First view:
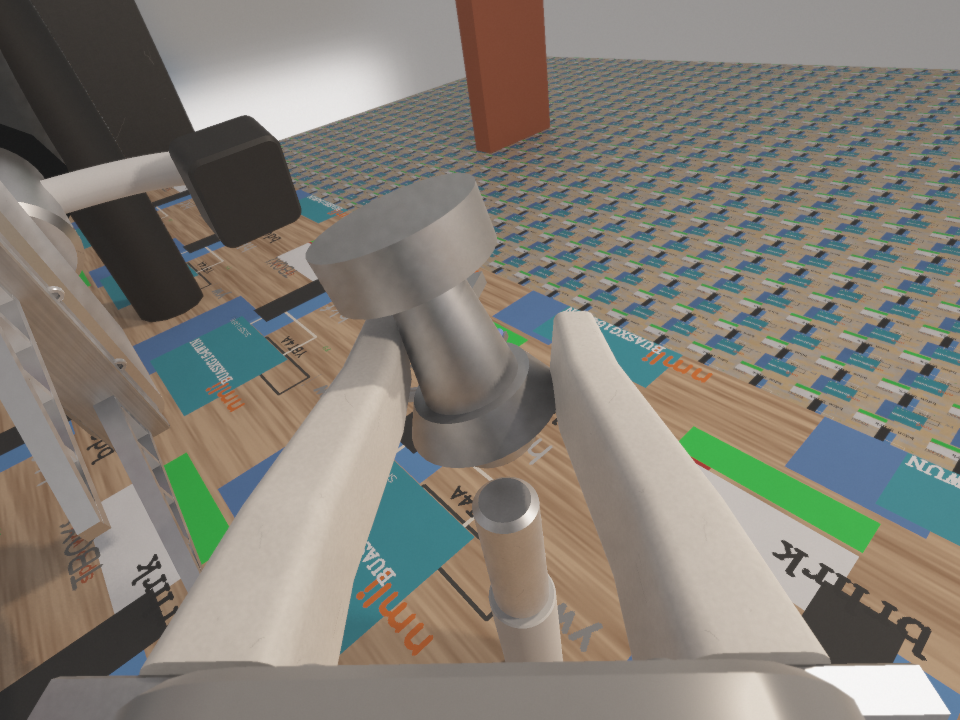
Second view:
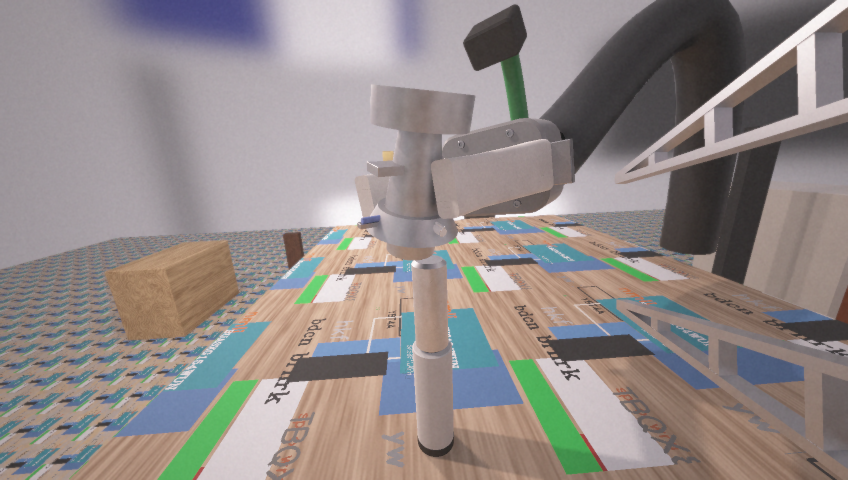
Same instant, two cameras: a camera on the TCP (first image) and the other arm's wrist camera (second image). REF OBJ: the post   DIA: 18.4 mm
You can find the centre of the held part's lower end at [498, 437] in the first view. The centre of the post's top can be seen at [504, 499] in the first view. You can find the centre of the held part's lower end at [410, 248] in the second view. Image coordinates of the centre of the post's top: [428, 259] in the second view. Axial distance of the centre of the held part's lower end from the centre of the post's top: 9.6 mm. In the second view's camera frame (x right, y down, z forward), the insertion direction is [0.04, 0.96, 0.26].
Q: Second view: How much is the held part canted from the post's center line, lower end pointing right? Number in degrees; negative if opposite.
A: -7
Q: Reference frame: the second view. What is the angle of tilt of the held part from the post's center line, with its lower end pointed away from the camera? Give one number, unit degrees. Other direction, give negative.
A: 11
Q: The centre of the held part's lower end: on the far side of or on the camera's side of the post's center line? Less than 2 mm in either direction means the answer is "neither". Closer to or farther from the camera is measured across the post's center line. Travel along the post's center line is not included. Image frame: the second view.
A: Camera's side
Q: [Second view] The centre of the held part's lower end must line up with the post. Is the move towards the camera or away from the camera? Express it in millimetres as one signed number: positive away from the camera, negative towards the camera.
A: 10.7
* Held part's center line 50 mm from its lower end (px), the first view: [424, 286]
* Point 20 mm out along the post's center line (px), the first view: [495, 450]
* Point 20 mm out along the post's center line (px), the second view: [427, 221]
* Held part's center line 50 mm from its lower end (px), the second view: [419, 139]
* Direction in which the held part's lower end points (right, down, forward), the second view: [-0.09, 0.89, 0.45]
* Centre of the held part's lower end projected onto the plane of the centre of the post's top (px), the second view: [411, 267]
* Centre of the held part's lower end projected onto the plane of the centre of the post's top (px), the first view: [502, 459]
